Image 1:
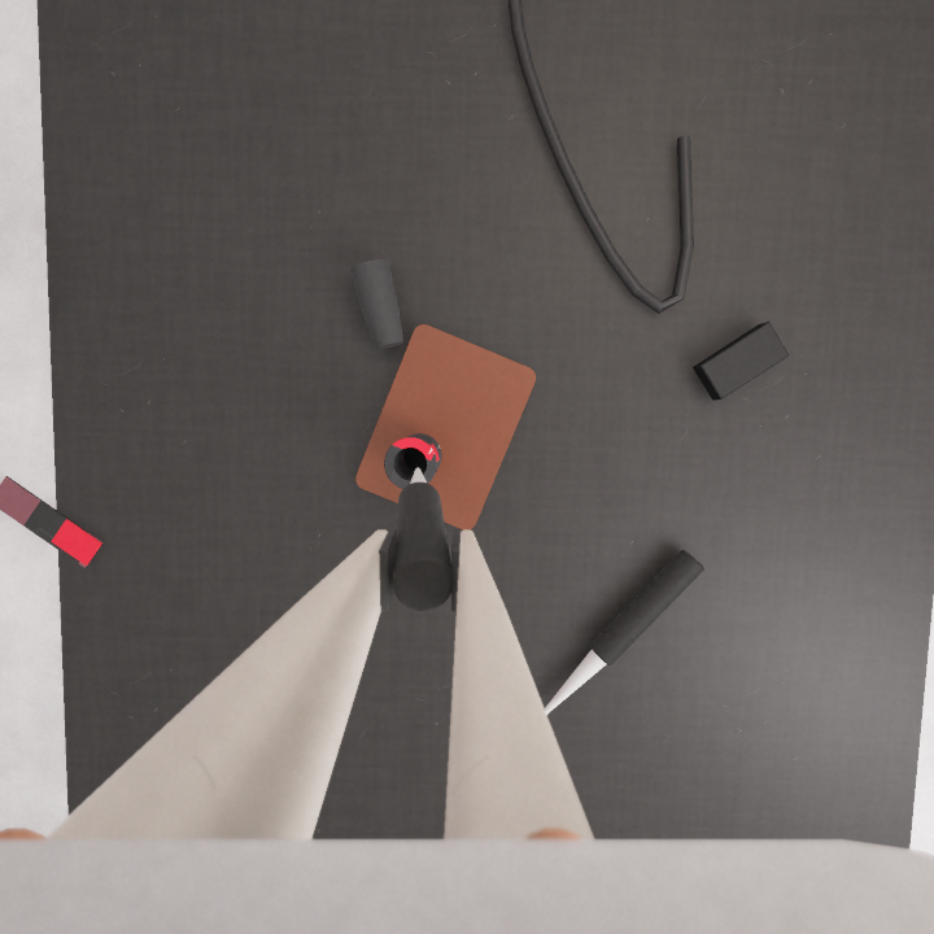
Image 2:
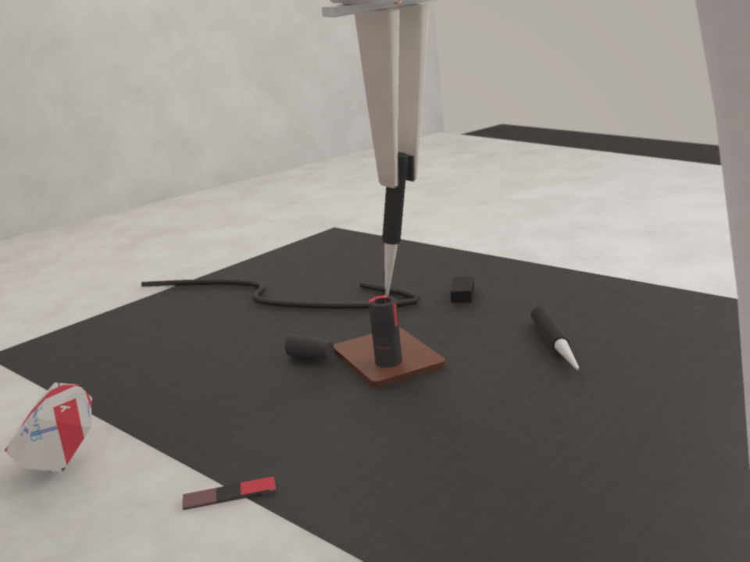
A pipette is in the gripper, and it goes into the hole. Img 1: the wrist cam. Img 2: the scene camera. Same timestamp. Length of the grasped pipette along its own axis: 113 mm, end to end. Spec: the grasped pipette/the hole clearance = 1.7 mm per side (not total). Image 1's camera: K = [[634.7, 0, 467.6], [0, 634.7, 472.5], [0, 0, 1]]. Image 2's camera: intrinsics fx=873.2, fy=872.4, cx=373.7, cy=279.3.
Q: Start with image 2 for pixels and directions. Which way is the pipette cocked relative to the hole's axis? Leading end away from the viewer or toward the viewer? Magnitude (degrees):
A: 3 degrees away
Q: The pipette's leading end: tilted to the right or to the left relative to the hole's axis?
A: left
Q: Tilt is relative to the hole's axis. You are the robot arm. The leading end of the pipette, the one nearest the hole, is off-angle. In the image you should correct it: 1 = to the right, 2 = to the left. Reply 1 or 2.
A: 1
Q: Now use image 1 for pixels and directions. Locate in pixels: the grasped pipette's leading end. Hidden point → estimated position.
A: [417, 470]
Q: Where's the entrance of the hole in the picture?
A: [410, 464]
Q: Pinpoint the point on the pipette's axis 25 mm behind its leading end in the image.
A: [418, 486]
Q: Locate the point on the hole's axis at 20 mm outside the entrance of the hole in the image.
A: [405, 468]
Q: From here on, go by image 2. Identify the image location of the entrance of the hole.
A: [382, 300]
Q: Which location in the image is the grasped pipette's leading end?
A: [386, 295]
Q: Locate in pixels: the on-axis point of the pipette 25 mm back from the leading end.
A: [389, 265]
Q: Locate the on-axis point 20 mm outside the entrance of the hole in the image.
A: [379, 276]
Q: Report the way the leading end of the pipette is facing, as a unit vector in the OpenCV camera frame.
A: [-0.07, 0.93, 0.37]
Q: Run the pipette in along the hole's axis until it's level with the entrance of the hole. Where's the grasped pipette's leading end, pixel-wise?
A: [387, 299]
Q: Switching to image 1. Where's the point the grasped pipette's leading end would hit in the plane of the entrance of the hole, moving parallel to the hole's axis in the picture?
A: [418, 469]
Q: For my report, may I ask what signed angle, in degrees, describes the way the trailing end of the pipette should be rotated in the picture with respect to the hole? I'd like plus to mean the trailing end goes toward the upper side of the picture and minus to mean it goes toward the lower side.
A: +9°
